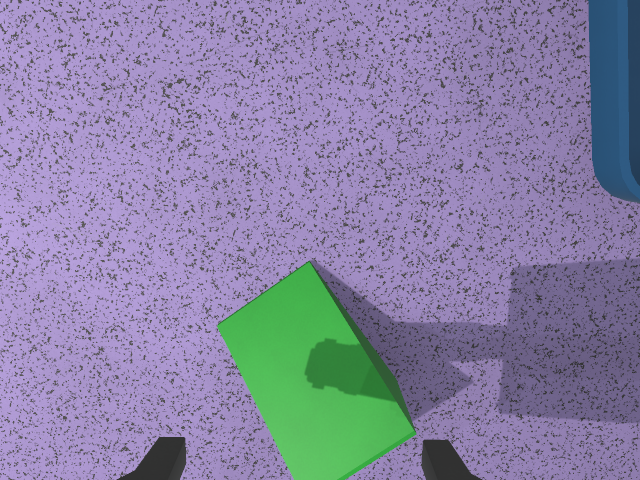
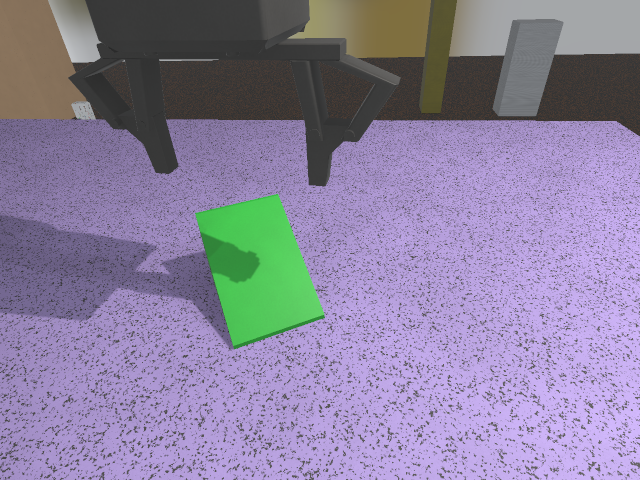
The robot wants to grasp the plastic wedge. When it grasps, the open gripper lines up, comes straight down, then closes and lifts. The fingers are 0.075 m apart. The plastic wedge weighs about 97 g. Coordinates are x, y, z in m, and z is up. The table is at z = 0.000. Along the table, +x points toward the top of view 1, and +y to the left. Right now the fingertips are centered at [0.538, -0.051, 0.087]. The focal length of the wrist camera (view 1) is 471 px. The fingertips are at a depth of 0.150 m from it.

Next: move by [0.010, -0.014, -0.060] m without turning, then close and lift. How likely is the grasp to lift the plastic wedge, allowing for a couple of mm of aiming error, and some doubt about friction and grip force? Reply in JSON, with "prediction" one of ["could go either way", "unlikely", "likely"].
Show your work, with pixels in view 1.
Open fingertips: [252, 344] and [423, 346]
Their height above the table: 0.027 m
Way in: clear.
The fingers overlap it by 0.003 m from their tips.
They meet a corner or a slope.
That's too steep for friction to hold.
Answer: {"prediction": "unlikely"}

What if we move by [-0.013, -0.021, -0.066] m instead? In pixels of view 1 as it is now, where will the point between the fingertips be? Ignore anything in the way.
[352, 385]

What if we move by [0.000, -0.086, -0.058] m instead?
[500, 367]

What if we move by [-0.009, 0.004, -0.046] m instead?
[296, 401]

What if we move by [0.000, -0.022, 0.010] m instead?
[377, 472]

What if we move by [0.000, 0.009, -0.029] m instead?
[281, 403]

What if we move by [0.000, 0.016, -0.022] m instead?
[262, 414]
